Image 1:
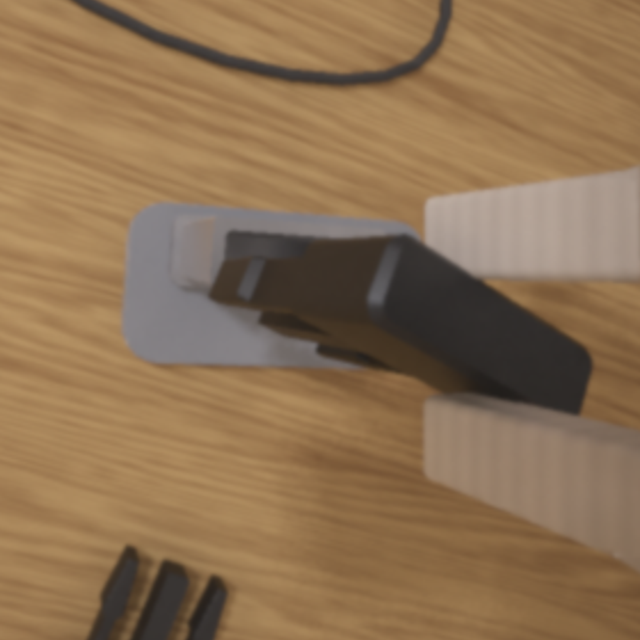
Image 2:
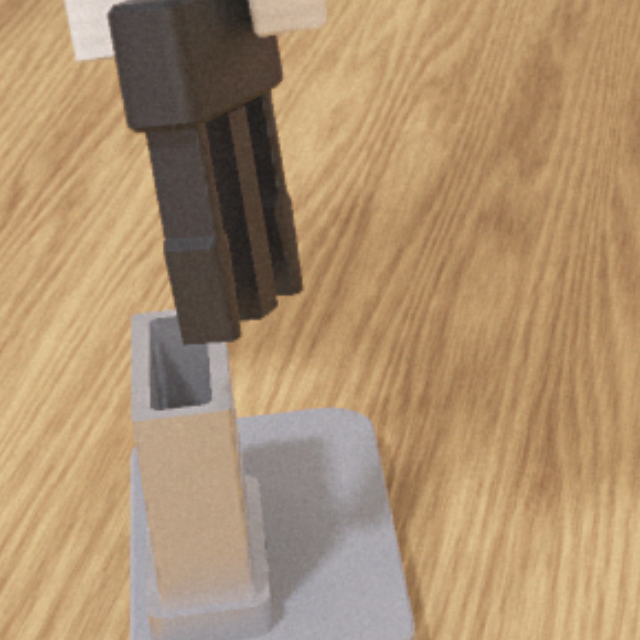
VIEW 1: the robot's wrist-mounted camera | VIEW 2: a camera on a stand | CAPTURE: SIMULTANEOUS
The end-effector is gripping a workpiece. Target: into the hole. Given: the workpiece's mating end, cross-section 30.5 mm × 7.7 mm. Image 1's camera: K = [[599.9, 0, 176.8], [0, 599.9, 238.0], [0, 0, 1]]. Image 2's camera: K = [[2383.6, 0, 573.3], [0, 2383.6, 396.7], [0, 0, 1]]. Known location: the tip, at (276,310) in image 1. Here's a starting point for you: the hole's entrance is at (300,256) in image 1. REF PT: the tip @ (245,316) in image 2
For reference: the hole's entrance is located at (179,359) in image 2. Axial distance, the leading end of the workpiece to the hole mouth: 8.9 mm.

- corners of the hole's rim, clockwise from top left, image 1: (225,229), (373,240), (370,282), (222,273)
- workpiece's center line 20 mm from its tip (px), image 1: (347,318)
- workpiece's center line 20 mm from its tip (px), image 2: (221,175)
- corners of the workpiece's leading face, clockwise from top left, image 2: (181,345), (255,292), (304,289), (234,341)
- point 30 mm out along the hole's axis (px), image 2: (151,163)
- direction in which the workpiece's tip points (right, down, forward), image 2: [0.13, 0.95, 0.27]
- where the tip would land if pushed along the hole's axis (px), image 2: (252,374)
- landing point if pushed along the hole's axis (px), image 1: (260,305)
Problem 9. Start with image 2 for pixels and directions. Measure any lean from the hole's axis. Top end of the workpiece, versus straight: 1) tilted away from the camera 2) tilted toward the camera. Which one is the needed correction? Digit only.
2
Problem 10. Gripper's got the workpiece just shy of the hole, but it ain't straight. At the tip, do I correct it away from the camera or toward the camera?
Away
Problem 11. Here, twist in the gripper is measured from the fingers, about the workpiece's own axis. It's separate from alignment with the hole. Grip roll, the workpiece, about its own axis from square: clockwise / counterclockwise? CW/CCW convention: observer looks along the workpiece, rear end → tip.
clockwise
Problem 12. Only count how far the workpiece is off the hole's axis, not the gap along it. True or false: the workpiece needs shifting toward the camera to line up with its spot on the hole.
False
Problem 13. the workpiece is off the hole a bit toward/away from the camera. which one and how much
toward, 7.8 mm
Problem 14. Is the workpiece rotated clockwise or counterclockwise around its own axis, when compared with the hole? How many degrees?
22° clockwise
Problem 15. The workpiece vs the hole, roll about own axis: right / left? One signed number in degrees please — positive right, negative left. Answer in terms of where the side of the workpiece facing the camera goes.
-22
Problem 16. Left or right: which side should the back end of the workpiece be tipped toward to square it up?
Right
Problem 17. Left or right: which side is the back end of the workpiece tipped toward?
Left
